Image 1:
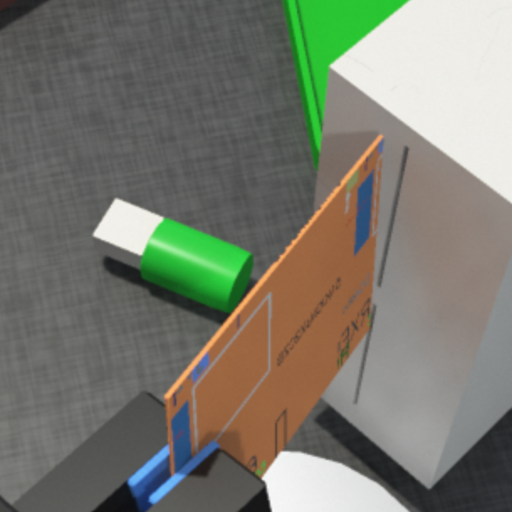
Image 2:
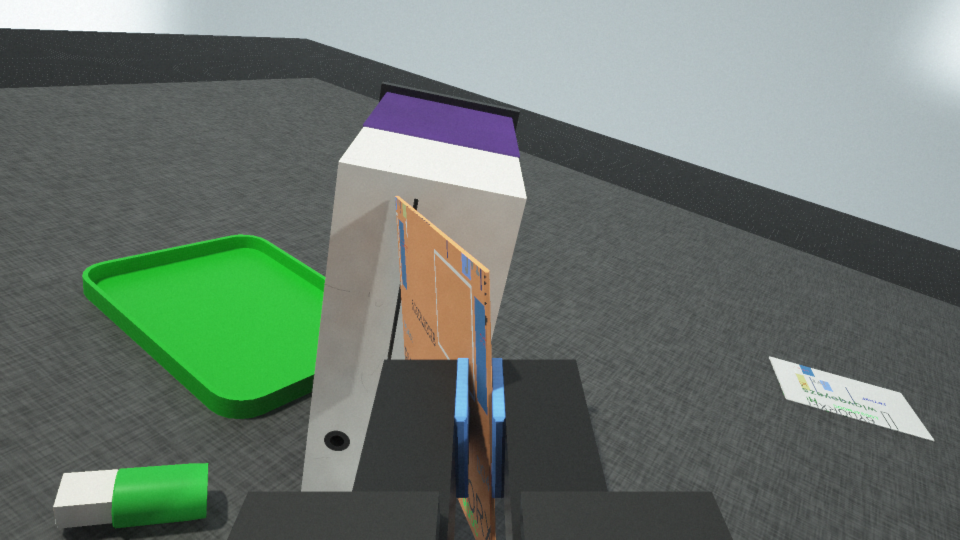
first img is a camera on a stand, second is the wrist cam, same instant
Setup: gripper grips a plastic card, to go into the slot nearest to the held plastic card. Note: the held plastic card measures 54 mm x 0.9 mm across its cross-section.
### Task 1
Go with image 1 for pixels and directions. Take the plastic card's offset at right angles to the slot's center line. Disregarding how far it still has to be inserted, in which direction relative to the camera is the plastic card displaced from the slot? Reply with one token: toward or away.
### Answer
toward

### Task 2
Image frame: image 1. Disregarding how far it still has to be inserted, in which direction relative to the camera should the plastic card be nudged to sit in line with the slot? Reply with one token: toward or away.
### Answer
away

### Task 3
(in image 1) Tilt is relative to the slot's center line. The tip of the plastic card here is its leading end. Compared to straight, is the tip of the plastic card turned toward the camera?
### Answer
No

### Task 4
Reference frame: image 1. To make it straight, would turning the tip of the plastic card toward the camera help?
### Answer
Yes

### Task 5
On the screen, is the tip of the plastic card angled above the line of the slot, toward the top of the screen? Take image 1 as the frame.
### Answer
Yes

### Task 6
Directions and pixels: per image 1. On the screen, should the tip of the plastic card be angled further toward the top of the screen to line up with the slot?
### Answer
No

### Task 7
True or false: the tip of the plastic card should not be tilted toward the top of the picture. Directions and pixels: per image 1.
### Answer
True

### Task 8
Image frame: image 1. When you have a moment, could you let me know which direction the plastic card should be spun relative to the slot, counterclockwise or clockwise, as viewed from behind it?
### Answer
Clockwise
